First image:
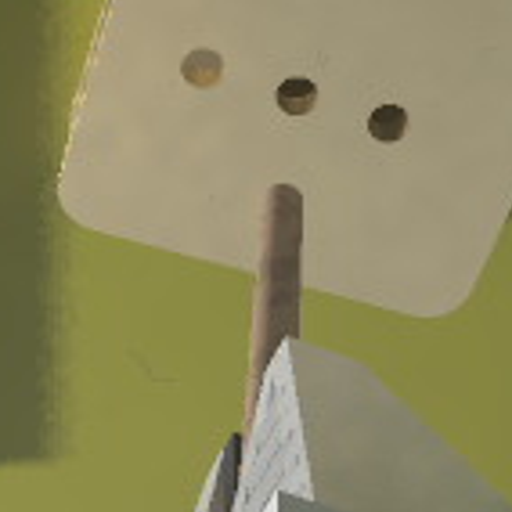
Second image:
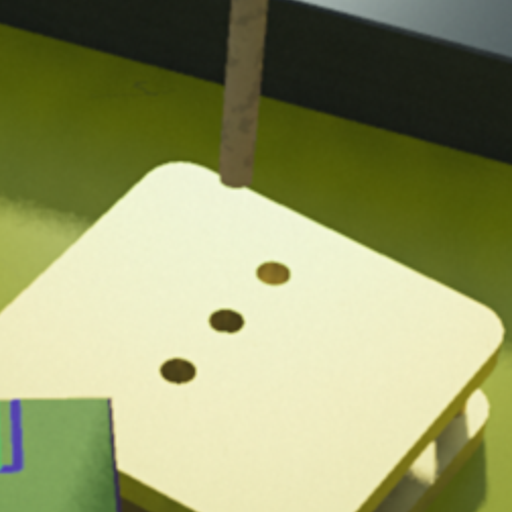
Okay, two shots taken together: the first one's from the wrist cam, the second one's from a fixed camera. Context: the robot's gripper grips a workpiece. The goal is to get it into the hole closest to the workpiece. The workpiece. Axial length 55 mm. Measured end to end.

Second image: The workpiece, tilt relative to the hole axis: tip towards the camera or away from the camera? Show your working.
If it were straight, the workpiece would be seen about 48° from end-on
It's seen about 53° from end-on
Its tail end leans 53 - 48 = 5° away from the camera, so its tip points towards the camera
Answer: towards

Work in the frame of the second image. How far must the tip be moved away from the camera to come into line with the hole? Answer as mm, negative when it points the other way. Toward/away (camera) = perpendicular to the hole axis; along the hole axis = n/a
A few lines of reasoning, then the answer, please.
The second image: tip at [235, 179], hole at [226, 321]
The first image: tip at [282, 201], hole at [297, 96]
Let g be the gap along the axis, d the offset away from the second image's camera, and s the offset to the right in the second image
s ≈ -0.5 mm
In the second image it looks 18.4 mm out along the axis: 0.71 g + 0.7 d = 18.4
In the first image it looks -2.9 mm across the axis (right is positive): -1.0 d - 0.08 s = -2.9
Solving: g = 23.0 mm, d = 2.9 mm
Answer: -2.9

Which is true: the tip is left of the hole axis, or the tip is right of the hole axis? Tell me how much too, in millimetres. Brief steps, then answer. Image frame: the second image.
Tip at [235, 179], hole at [226, 321]
Gap along the axis ≈ 22.9 mm
Pushed straight in, it lands at [224, 306]
Its miss has a component of 3.5 px left
Scale that way ≈ 7.39 px/mm
Offset = 3.5 / 7.39 = 0.5 mm
Answer: 0.5 mm left
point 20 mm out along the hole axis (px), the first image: [307, 179]
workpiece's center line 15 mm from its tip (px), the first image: [277, 281]
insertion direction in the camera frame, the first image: [-0.05, -0.51, 0.86]
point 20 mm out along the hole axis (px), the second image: [236, 211]
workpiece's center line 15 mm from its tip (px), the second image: [242, 84]
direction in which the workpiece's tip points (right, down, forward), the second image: [-0.07, 0.74, 0.67]
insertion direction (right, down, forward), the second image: [-0.07, 0.68, 0.73]
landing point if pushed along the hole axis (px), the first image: [274, 104]
